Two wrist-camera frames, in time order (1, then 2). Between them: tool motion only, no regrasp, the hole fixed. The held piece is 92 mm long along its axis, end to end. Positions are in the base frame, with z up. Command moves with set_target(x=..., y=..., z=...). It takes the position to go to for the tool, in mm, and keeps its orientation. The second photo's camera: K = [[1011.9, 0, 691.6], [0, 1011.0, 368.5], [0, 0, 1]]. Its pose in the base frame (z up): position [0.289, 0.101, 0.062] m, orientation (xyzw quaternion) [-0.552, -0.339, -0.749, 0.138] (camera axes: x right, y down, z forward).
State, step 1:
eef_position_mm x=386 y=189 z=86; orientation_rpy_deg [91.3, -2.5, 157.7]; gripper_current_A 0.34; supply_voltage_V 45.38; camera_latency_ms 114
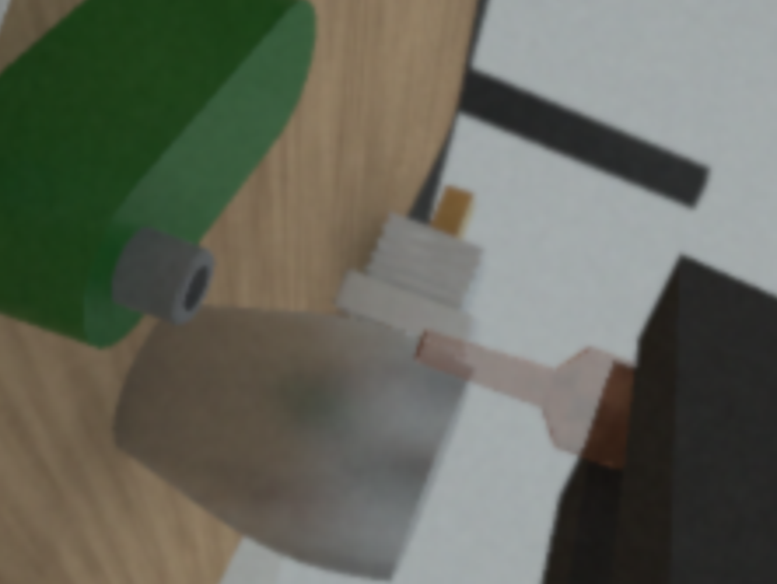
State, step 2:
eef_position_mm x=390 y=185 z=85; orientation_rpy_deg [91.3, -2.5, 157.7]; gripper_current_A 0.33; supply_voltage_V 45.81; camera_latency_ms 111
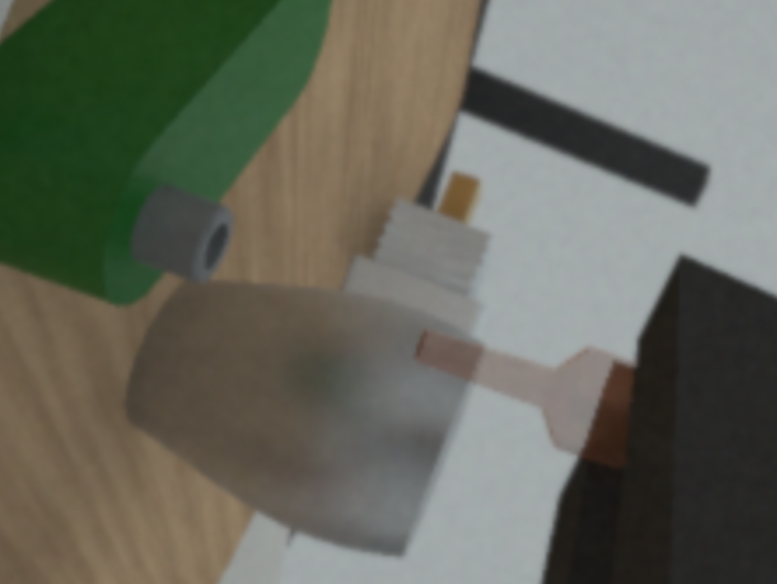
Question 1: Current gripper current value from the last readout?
0.33 A

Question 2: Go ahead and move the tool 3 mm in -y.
set_target(x=390, y=182, z=85)
